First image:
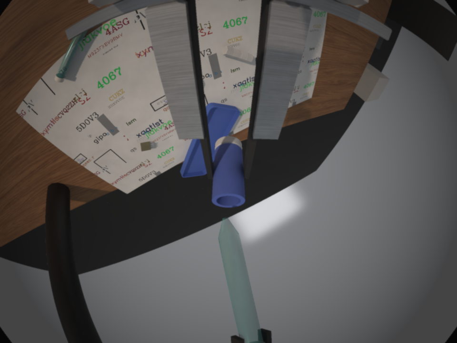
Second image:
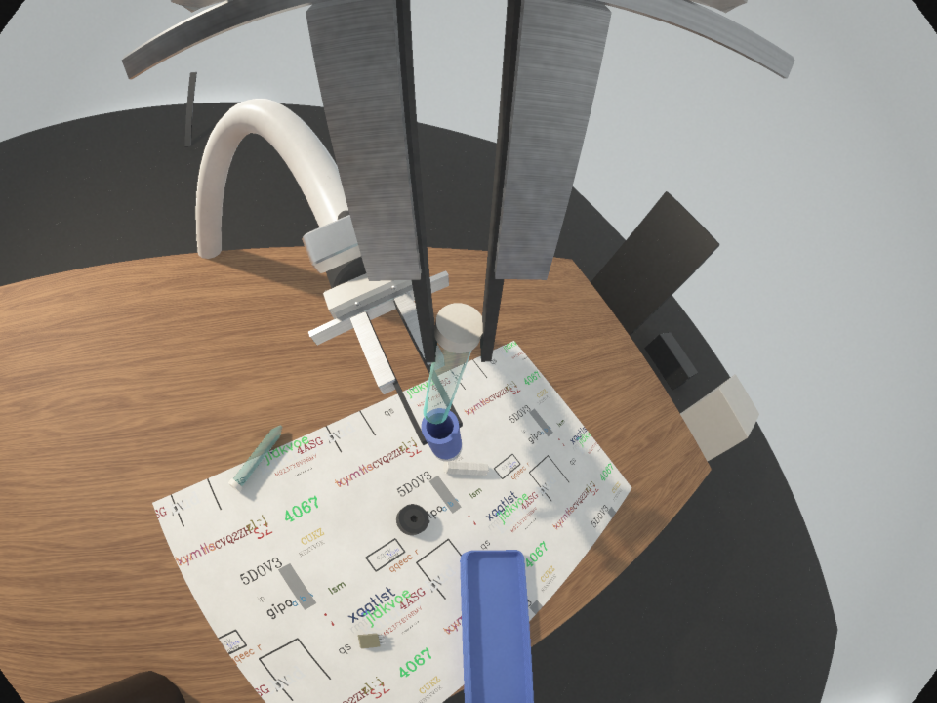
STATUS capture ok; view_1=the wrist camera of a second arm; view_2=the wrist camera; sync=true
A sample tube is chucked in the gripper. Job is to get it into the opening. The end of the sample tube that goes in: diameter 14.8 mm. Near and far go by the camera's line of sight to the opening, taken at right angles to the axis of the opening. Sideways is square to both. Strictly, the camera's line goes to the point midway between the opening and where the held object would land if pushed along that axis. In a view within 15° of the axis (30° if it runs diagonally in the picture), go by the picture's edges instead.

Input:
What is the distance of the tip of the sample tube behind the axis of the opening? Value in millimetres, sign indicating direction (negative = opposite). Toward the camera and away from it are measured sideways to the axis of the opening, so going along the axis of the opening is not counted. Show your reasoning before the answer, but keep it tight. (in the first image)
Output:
The first image: tip at (225, 218), opening at (228, 201)
The second image: tip at (433, 419), opening at (439, 425)
Let g be the gap along the axis, d the offset away from the first image's camera, and s the offset to the right in the first image
s ≈ -2.4 mm
In the first image it looks 12.4 mm out along the axis: 0.91 g + 0.42 d = 12.4
In the second image it looks 5.0 mm out along the axis: 0.31 g - 0.94 d + 0.13 s = 5.0
Solving: g = 14.1 mm, d = -1.0 mm
So: -1.0

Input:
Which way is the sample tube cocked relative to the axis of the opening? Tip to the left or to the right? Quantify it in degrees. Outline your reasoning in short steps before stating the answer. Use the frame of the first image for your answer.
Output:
Tip at (225, 218)
50 mm back along its center line: (239, 287)
If it were straight, that would be at (224, 289)
The difference has a component of 14.9 px to the right
At about 1.55 px/mm, that's 14.9 / 1.55 = 9.6 mm
Its tail end leans asin(9.6 / 50) = 11° that way, so its tip points to the left
So: Left, 11°

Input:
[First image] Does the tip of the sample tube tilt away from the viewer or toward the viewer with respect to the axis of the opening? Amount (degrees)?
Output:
Toward, 4°

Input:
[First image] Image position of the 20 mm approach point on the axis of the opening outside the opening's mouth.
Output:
(228, 226)

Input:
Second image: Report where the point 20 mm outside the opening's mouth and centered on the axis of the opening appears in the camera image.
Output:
(436, 416)

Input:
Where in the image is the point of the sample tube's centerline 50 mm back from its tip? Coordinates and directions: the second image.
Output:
(442, 386)

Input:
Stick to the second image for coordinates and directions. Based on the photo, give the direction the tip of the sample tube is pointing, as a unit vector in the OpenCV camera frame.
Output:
[-0.18, 0.50, 0.85]

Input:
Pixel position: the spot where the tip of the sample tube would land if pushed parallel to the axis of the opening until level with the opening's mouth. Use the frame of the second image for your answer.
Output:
(436, 426)

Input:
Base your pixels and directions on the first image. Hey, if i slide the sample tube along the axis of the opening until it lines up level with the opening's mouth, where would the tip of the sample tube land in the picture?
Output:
(225, 200)
